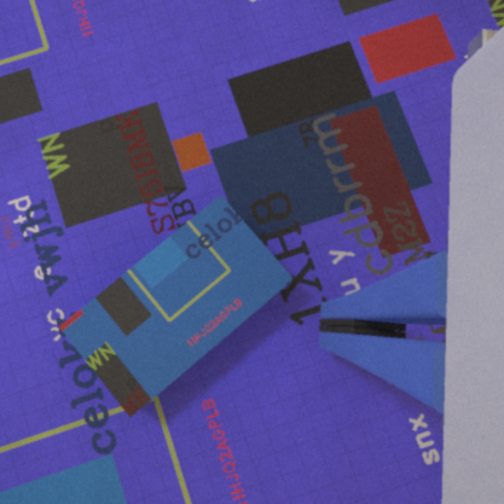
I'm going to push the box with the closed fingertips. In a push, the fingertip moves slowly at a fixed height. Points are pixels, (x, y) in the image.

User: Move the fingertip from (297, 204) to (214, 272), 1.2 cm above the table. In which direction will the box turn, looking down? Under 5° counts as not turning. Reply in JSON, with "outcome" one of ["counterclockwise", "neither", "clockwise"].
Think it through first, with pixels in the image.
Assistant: In the image, it goes mostly left.
The center of mass is at (177, 303).
The push's line passes through the center of mass.
Pushing left, through the center of mass, slides it with almost no turn.
Answer: {"outcome": "neither"}
